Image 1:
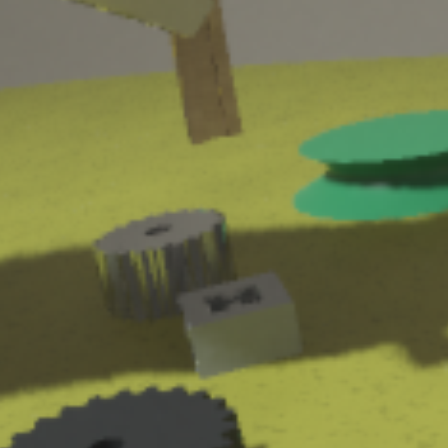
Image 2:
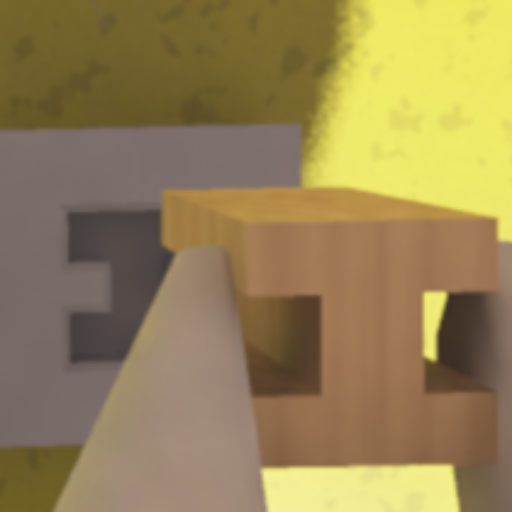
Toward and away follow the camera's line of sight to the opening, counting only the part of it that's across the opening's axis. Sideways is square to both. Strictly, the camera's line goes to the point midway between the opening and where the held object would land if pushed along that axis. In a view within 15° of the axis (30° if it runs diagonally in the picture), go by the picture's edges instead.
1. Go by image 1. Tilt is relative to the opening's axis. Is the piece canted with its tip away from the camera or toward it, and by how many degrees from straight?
Tip toward the camera, 3°
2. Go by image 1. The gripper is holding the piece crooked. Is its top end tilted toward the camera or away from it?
away
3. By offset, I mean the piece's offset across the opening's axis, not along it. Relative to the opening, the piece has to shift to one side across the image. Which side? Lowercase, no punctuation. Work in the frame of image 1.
left
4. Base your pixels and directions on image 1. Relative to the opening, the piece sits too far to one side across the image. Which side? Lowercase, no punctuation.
right
